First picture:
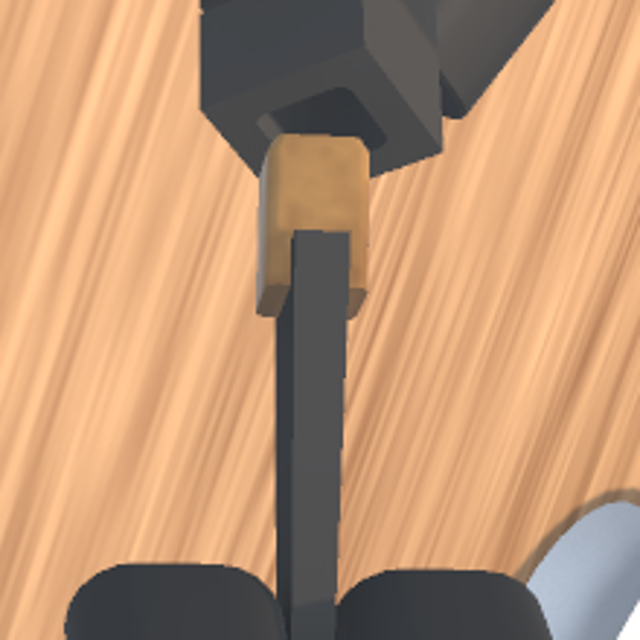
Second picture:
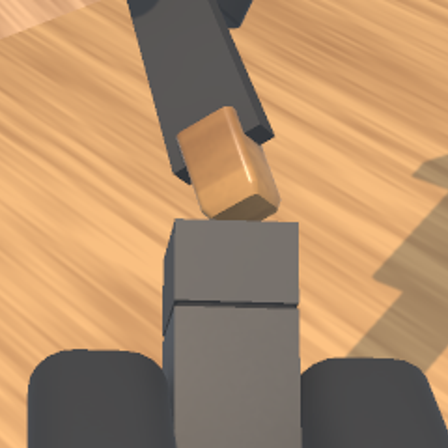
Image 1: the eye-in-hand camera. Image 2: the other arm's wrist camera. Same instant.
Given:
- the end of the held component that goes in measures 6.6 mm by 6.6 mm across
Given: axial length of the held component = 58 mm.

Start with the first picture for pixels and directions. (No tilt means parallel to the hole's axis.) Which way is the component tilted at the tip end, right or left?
Right
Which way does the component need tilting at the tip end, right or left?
Left
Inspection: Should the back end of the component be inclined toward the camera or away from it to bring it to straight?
The back end should be inclined 18° toward the camera.
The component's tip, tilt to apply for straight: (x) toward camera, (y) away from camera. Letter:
y
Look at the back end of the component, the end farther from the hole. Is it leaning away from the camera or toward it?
Away
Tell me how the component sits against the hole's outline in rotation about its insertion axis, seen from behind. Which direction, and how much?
Clockwise, 35 degrees
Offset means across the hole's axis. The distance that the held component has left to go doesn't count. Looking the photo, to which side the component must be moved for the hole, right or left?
Right
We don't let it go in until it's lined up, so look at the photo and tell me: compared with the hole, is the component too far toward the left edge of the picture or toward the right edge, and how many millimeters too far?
Toward the left edge, 0.6 mm
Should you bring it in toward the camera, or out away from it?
Out away from it
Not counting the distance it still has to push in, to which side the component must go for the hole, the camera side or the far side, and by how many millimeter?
To the far side, 1.5 mm.
